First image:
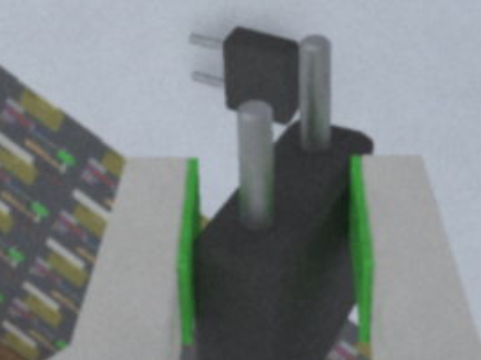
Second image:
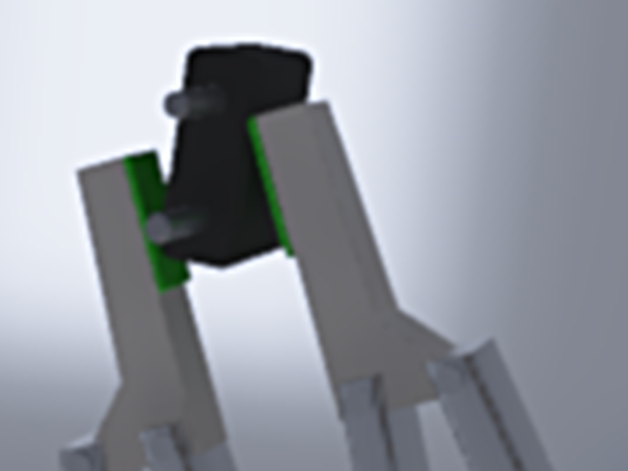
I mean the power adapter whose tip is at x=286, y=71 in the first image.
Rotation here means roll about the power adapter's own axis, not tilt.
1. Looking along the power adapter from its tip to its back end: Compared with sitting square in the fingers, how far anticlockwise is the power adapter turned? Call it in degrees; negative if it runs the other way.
-25
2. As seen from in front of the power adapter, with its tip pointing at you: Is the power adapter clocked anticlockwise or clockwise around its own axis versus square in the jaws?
clockwise
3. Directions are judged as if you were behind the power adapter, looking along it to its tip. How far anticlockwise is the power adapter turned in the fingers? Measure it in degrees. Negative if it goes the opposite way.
25
